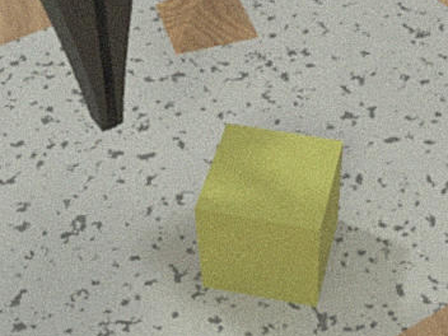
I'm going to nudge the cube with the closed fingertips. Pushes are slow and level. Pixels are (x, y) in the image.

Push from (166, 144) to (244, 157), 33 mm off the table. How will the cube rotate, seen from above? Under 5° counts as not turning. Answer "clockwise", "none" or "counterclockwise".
clockwise
